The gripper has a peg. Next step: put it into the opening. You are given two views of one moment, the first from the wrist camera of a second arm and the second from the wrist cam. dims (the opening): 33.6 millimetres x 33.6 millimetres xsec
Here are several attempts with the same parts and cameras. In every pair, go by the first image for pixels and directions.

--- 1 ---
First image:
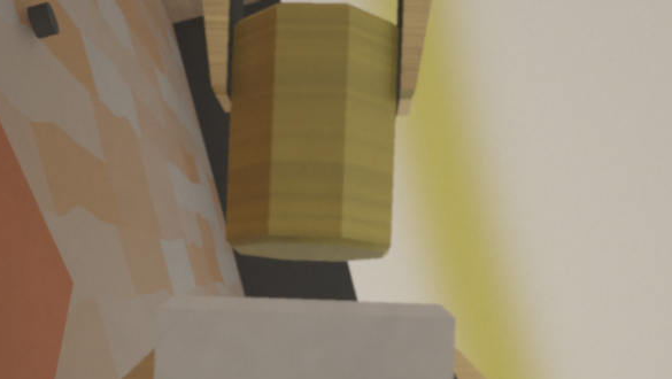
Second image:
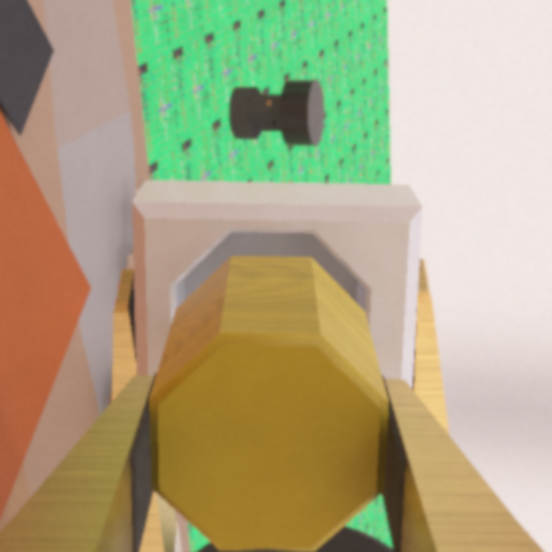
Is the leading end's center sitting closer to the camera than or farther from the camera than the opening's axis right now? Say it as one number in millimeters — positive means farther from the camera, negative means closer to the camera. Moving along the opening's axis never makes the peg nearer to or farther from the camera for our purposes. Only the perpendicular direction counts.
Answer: 0.0

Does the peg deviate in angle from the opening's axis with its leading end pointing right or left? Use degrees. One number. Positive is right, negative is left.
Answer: 0
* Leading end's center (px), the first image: (309, 252)
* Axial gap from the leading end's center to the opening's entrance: 10.3 mm

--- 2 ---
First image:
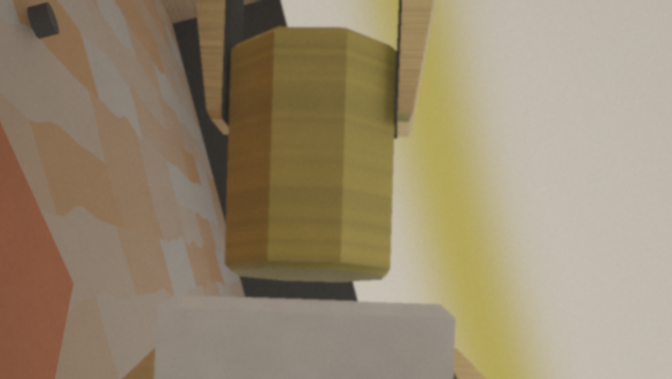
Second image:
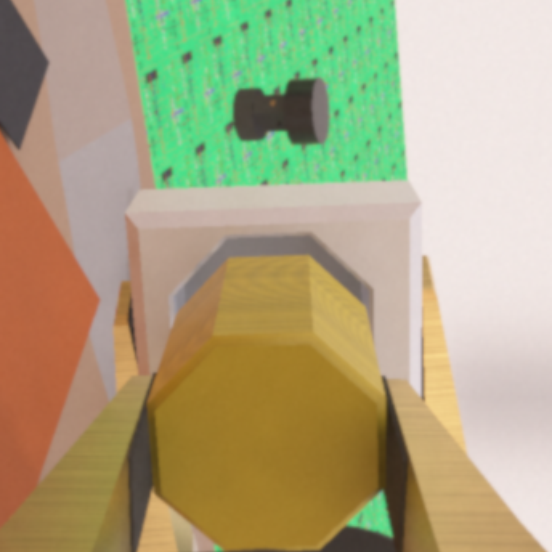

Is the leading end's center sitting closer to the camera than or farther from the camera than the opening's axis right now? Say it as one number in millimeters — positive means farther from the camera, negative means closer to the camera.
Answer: -0.3

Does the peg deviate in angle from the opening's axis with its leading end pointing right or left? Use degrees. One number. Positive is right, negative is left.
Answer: 0
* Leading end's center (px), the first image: (308, 275)
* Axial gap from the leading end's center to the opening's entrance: 5.8 mm

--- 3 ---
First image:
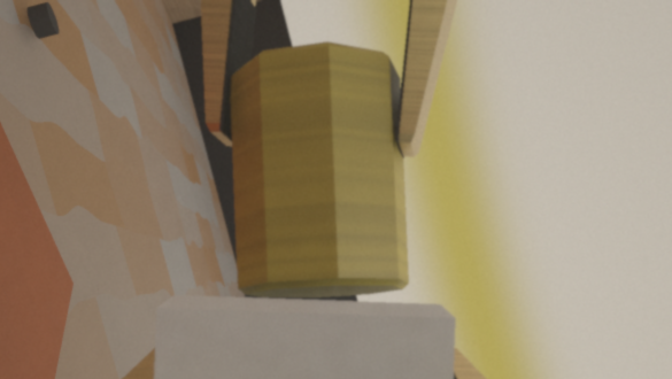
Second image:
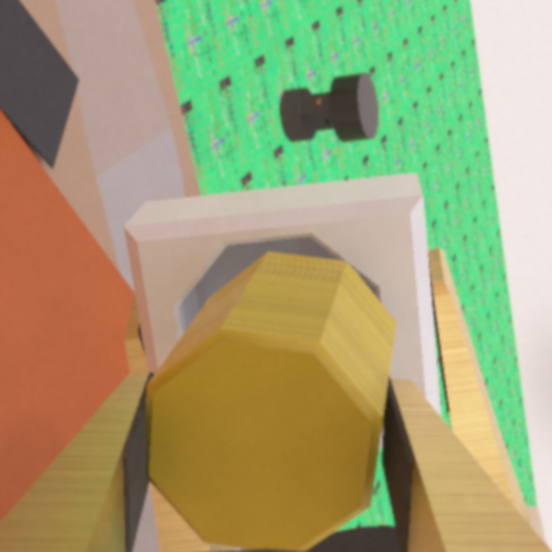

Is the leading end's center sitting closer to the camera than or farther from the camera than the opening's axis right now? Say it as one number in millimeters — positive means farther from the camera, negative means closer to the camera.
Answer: -0.7

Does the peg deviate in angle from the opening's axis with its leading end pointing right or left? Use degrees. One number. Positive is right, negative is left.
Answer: 4
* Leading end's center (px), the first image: (324, 292)
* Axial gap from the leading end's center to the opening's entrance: 2.7 mm
